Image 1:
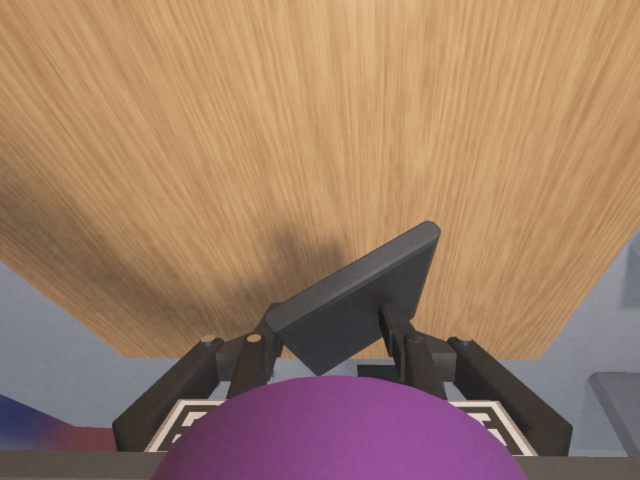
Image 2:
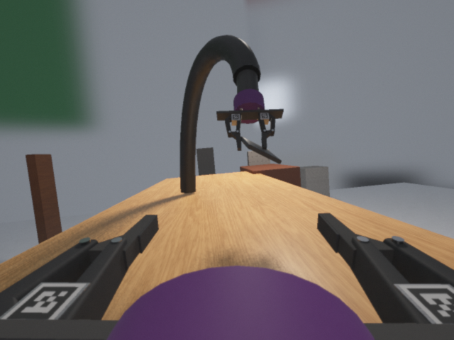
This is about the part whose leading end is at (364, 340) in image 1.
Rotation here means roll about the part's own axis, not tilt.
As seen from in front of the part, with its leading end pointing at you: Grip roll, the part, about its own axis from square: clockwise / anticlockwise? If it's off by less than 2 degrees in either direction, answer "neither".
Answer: Clockwise

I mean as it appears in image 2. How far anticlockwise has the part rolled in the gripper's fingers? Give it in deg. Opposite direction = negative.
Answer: -29
